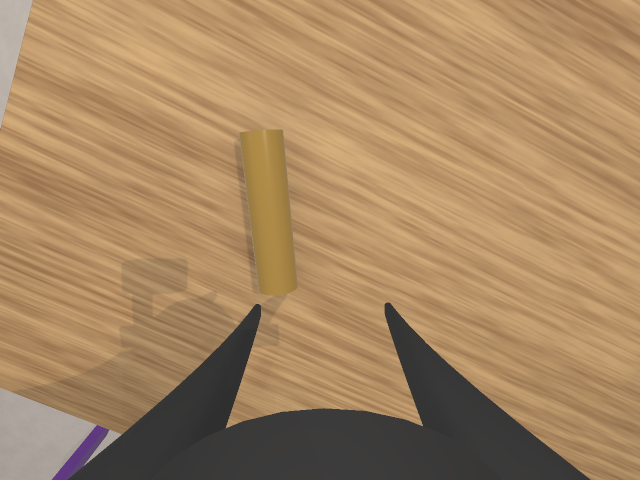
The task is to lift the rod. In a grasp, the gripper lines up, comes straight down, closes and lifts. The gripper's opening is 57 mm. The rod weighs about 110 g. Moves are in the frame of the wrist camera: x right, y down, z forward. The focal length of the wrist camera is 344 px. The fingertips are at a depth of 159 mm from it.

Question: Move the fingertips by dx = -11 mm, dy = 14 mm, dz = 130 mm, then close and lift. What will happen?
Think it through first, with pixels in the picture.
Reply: Open fingertips: (274, 295) and (342, 294)
Their height above the table: 31 mm
Way in: a finger hits the rod at (273, 294).
Answer: A finger hits the rod on the way in.
